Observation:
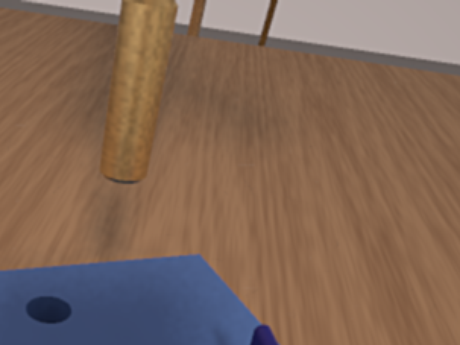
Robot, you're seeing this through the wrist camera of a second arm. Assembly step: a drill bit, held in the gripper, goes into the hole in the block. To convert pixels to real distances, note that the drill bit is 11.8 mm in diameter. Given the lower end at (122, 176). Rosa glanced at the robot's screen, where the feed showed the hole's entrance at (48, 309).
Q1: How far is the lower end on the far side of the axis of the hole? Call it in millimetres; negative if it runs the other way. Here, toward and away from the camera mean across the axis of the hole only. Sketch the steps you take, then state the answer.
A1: Lower end at (122, 176), hole at (48, 309)
Gap along the axis ≈ 38.1 mm
Pushed straight in, it lands at (101, 302)
Its miss has a component of 13.3 px to the far side
Scale that way ≈ 2.01 px/mm
Offset = 13.3 / 2.01 = 6.6 mm
Answer: 6.6
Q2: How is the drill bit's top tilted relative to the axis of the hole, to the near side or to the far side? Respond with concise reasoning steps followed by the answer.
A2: If it were straight, the drill bit would be seen about 68° from end-on
It's seen about 71° from end-on
Its top leans 71 - 68 = 3° to the far side, so its lower end points to the near side
Answer: Far side
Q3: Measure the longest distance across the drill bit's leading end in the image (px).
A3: 38 px
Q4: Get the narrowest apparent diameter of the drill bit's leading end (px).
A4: 13 px
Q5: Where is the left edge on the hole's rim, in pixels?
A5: (25, 306)
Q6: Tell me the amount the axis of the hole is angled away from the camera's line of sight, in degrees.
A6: 54°
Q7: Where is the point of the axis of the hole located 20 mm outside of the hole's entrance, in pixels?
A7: (54, 247)
